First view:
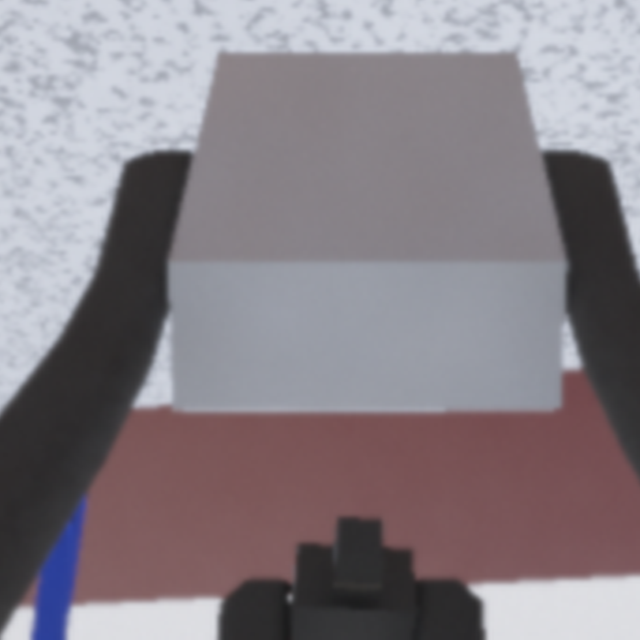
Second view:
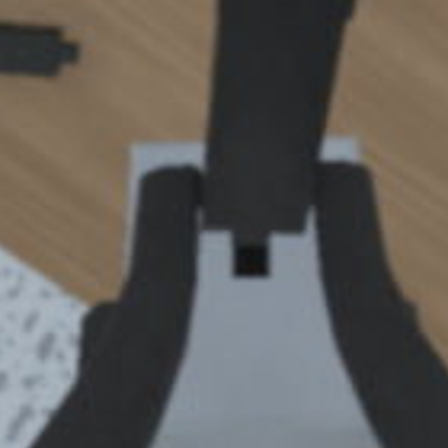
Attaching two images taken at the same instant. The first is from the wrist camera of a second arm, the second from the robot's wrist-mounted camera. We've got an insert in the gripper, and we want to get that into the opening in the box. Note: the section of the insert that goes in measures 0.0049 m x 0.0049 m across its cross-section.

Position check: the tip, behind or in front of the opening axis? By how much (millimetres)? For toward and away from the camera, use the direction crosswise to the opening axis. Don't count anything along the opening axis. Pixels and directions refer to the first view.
In front, 7.6 mm

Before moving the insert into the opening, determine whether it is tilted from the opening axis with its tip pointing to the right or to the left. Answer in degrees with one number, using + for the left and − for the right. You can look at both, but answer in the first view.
-5

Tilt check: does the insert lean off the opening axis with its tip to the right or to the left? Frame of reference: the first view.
Right

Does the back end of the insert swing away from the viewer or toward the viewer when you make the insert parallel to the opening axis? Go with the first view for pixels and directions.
Toward

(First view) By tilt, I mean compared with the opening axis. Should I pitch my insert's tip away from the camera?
Yes.

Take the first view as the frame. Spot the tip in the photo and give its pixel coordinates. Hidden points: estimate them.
[360, 535]

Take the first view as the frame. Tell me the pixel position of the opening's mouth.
[362, 273]

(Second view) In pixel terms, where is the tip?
[249, 227]

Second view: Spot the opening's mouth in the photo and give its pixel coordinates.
[250, 259]

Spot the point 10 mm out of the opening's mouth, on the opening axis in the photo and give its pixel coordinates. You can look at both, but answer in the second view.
[249, 227]

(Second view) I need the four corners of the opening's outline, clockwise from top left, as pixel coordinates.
[231, 241], [269, 239], [271, 277], [231, 279]

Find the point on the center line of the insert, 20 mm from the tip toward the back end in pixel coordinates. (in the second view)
[262, 134]

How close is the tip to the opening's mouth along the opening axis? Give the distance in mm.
25.5 mm

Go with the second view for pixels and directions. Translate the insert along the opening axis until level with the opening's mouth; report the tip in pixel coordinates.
[252, 312]

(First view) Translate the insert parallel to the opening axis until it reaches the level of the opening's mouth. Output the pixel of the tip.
[361, 317]

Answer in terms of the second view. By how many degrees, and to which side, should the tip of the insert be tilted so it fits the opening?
5° to the right
